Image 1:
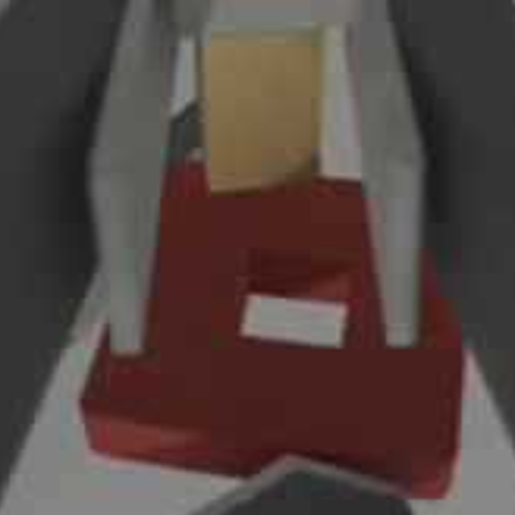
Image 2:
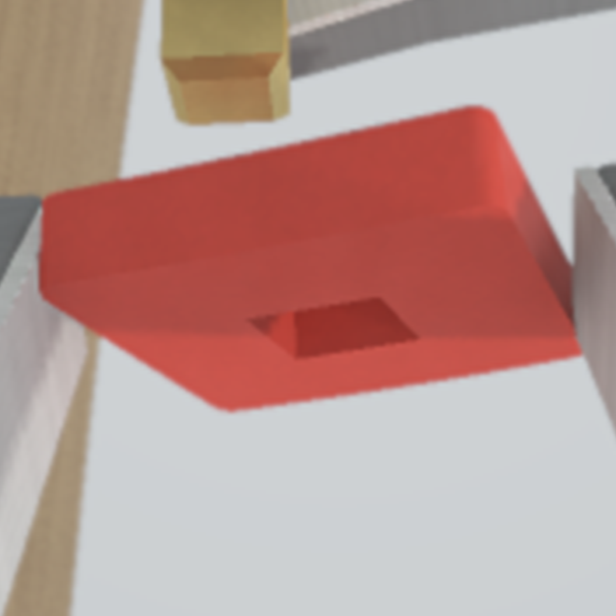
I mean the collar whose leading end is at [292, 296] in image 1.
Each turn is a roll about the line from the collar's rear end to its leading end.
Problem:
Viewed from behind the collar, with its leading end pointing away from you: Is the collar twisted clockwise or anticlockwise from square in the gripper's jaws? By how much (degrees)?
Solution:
18.0° anticlockwise
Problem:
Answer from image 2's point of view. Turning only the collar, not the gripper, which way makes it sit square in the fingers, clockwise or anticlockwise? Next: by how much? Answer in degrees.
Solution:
18.0° clockwise
